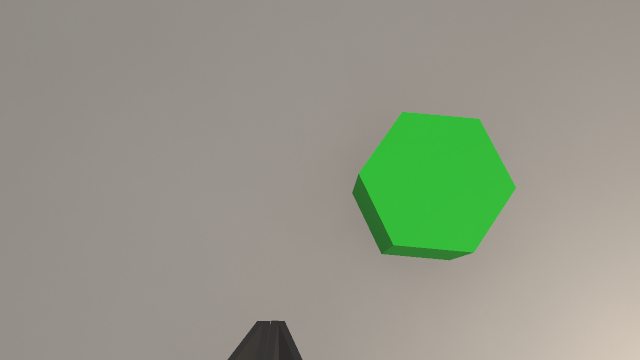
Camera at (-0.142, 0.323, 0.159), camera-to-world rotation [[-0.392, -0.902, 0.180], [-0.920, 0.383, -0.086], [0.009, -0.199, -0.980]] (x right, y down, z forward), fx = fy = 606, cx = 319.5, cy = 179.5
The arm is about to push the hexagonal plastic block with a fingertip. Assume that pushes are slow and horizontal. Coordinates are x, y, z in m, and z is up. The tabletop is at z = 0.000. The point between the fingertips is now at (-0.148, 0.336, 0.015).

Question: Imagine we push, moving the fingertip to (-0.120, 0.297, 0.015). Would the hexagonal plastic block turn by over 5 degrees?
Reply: Yes.

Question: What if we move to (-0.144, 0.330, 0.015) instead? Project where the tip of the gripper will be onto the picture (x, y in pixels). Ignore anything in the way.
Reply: (288, 322)

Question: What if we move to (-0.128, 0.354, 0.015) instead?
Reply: (167, 301)

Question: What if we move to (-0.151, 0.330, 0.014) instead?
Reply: (303, 350)

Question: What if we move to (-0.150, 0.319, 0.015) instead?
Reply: (344, 326)

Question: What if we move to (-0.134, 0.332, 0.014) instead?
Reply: (267, 285)
